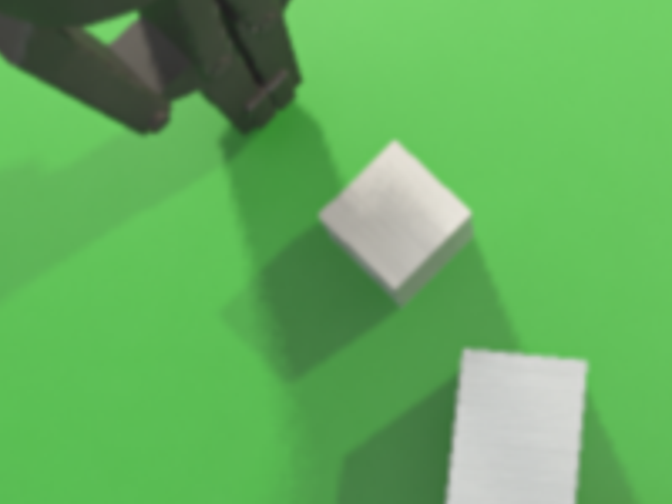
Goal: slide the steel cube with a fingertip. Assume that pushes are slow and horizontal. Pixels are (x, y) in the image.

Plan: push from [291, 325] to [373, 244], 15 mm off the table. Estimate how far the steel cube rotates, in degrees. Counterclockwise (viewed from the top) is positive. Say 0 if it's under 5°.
0
